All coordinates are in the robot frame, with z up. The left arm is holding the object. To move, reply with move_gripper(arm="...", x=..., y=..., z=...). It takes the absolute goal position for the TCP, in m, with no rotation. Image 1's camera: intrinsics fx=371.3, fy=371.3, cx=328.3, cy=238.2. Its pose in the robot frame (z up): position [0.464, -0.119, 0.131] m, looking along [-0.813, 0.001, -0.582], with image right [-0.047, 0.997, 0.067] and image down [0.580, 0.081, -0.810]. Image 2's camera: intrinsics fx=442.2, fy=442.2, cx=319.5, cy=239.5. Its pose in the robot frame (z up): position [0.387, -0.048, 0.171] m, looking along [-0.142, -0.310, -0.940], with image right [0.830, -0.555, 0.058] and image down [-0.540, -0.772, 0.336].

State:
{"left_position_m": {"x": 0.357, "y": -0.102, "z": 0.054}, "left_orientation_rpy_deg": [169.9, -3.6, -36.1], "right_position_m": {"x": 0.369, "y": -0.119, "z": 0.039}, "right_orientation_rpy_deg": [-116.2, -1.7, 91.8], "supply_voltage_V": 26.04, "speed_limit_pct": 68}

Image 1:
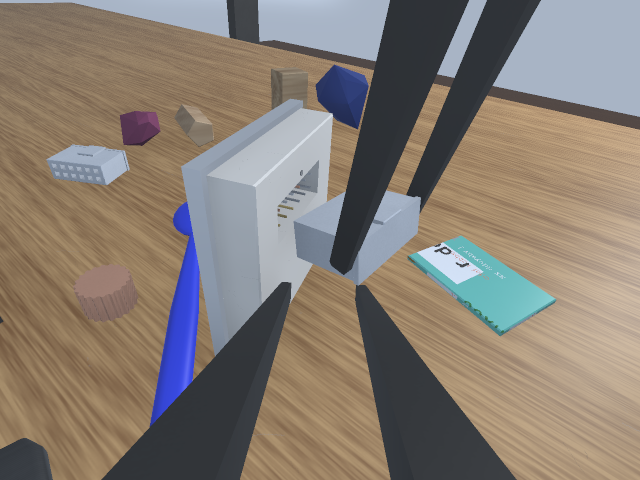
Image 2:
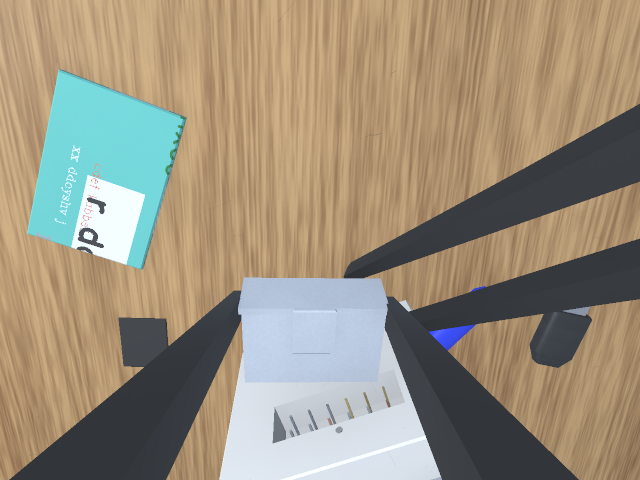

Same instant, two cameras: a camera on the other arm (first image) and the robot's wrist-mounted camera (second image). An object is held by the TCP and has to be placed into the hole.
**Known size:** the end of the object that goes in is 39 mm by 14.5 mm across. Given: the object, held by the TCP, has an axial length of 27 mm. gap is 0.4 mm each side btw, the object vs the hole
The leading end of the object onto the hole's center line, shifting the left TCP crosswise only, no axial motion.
move_gripper(arm="left", x=0.361, y=-0.103, z=0.062)

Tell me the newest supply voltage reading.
26.04 V

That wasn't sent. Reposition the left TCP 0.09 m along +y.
move_gripper(arm="left", x=0.357, y=-0.012, z=0.054)
